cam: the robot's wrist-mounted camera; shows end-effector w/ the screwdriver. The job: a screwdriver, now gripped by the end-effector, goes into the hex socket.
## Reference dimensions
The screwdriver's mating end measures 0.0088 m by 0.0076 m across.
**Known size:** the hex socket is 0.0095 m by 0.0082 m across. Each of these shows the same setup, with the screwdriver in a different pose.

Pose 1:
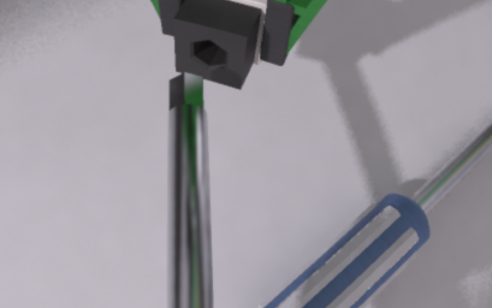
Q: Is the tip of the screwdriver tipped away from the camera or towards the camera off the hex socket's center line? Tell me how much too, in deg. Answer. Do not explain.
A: away, 7°
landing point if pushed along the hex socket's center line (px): (204, 50)

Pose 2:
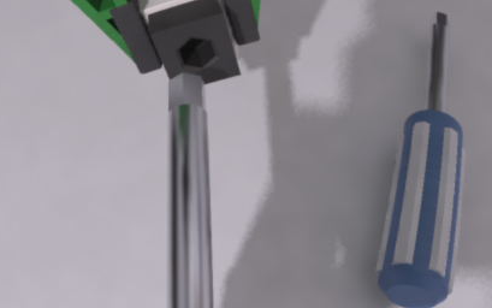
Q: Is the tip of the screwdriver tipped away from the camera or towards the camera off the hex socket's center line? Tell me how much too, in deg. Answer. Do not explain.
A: towards, 14°
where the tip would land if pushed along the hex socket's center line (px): (181, 57)

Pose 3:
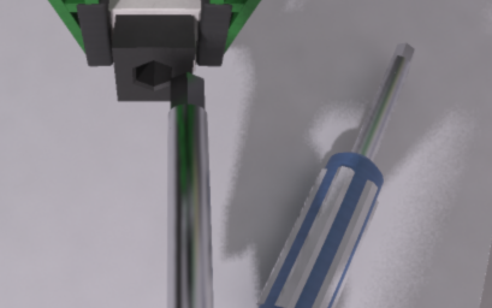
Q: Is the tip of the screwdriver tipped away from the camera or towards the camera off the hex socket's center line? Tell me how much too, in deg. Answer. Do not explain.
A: 0°
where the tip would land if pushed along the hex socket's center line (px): (186, 77)

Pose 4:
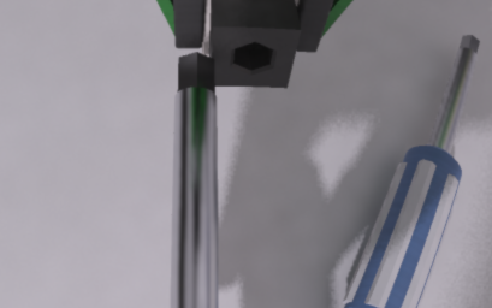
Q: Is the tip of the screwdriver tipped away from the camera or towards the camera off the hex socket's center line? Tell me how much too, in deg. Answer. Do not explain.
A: towards, 5°
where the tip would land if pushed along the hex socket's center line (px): (195, 60)

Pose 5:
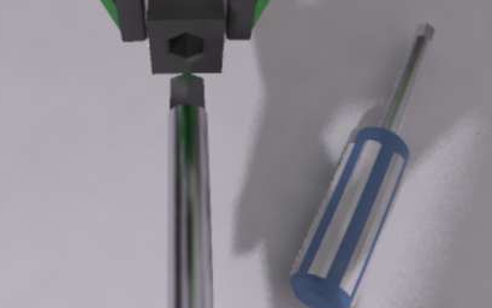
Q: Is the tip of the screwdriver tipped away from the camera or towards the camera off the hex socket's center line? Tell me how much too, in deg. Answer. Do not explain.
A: 0°
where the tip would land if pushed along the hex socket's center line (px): (186, 48)

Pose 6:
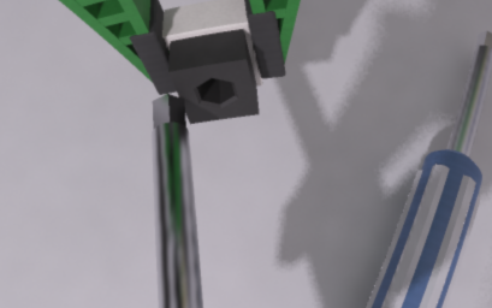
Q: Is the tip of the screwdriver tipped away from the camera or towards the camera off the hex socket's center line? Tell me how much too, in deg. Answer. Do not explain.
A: away, 1°
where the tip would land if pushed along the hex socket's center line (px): (168, 103)

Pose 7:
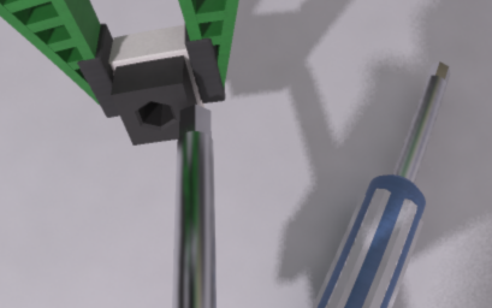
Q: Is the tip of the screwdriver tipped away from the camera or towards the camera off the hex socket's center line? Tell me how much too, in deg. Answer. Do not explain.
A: 0°
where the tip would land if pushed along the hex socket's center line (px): (195, 112)

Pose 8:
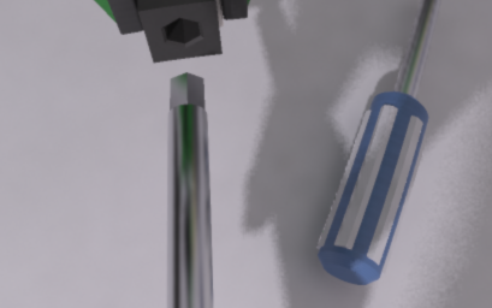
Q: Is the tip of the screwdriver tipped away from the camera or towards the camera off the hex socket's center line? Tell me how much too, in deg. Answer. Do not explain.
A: away, 2°
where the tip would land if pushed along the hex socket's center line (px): (182, 38)
